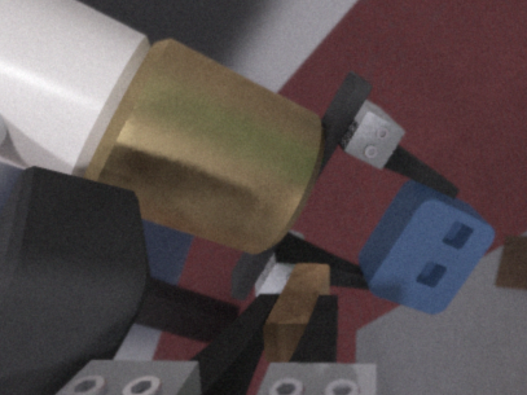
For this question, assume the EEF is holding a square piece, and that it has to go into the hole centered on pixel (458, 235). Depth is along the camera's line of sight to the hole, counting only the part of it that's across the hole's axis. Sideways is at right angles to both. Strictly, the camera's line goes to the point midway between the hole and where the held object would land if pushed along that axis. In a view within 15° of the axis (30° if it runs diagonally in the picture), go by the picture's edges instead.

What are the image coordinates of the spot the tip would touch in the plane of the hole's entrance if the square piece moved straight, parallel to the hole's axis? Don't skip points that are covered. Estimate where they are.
(299, 228)
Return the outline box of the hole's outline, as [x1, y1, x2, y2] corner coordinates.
[440, 220, 474, 250]
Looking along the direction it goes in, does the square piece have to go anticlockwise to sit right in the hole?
No
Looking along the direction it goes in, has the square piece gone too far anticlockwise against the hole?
Yes
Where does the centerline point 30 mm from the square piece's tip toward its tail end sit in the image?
(288, 337)
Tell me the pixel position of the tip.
(312, 279)
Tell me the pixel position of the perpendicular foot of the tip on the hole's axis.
(495, 280)
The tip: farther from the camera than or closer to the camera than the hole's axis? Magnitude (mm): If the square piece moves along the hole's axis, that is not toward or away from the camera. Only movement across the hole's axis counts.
closer, 41.3 mm
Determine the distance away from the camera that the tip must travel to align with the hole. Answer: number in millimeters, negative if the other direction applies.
41.3
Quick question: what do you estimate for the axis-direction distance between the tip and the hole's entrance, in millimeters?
32.1 mm
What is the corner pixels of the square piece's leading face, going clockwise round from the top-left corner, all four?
(294, 263), (329, 264), (329, 295), (295, 295)
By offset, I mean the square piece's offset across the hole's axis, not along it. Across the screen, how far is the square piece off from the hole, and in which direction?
52.8 mm to the left
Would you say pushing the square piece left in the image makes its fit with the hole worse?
Yes
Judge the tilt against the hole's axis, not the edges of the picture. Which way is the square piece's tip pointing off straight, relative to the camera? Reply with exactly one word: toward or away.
away
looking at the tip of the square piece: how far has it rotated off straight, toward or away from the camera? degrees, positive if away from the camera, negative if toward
+17.3°
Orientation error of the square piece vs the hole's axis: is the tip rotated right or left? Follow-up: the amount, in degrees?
right, 12.0°
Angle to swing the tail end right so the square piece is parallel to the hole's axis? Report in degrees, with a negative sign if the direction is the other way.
12.0
